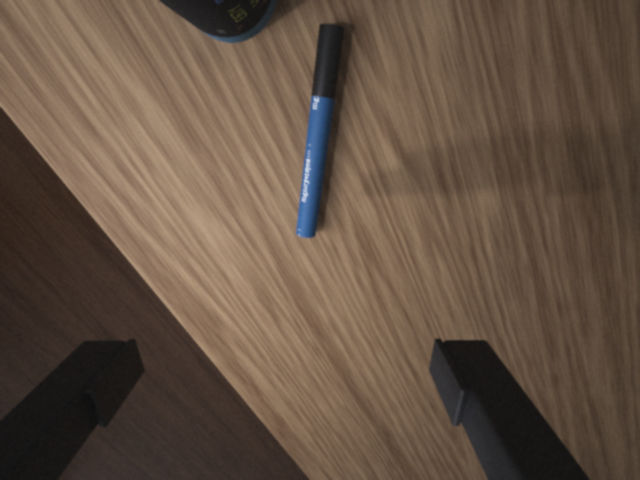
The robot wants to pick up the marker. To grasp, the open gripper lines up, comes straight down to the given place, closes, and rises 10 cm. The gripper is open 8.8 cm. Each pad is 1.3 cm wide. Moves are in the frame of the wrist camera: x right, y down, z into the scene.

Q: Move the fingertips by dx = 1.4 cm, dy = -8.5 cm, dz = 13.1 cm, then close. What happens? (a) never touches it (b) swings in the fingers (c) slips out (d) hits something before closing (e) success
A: e
